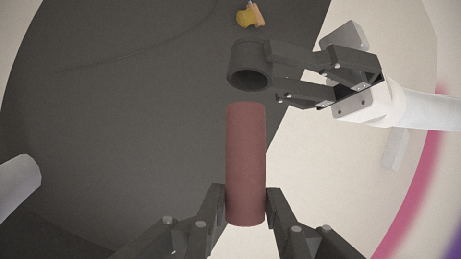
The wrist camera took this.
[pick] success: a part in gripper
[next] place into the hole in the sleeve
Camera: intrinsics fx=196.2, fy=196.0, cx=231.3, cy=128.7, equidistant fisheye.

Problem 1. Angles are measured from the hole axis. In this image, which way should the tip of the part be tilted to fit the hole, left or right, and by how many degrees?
Right, 7 degrees
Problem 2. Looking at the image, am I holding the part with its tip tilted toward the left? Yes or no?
Yes
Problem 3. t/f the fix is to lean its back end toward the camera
true
